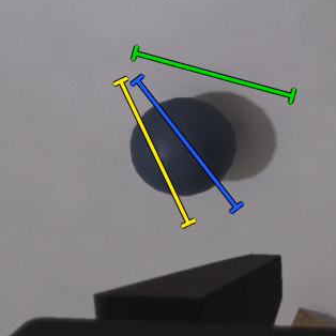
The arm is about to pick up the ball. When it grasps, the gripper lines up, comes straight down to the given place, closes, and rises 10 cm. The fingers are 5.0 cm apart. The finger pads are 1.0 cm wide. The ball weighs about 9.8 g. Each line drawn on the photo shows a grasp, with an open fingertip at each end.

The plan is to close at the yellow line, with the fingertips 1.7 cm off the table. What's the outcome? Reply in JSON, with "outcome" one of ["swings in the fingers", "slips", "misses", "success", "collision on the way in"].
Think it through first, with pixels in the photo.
Open fingertips: [120, 81] and [188, 223]
Way in: clear.
The fingers overlap it by 1.3 cm from their tips.
Width at the pads: 2.9 cm
Once gripped, the pads press on it about 20° from head-on.
Weight: about 9.8 g
Center of mass: [184, 146], 0.9 cm horizontally from the middle of where it's gripped
The pads can hold that.
Answer: {"outcome": "success"}
